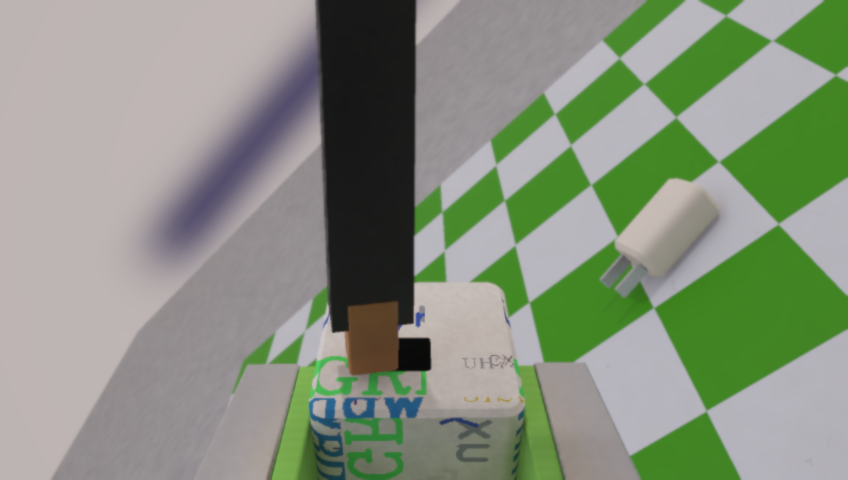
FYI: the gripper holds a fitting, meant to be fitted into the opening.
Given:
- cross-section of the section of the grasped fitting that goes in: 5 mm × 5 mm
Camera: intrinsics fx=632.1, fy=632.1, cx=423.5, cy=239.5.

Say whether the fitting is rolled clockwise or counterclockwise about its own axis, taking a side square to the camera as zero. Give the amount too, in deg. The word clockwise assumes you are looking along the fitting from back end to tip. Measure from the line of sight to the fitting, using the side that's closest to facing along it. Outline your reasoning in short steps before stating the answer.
Across its tip, its midline runs from (347, 360) to (394, 354)
Square to the camera, that would run from (347, 358) to (394, 356)
So it's rolled about 7° counterclockwise
Answer: Counterclockwise, 7°

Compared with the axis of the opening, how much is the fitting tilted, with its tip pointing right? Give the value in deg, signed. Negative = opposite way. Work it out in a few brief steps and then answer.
Tip at (371, 357)
30 mm back along its center line: (365, 75)
If it were straight, that would be at (355, 75)
The difference has a component of 10.3 px right
At about 12.59 px/mm, that's 10.3 / 12.59 = 0.8 mm
Its back end leans asin(0.8 / 30) = 2° that way, so its tip points left
Answer: -2

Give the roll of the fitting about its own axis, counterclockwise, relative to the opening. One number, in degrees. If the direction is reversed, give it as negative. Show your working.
Across its tip, its midline runs from (347, 360) to (394, 354)
Matched to the opening, that would run from (347, 356) to (394, 357)
So it's rolled about 11° counterclockwise
Answer: 11
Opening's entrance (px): (406, 353)
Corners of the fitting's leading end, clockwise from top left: (344, 344), (390, 338), (398, 370), (349, 376)
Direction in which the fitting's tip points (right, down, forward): [-0.03, 0.85, 0.53]

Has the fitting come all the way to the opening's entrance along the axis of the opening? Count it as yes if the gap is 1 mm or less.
Yes
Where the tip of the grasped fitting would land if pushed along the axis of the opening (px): (371, 358)
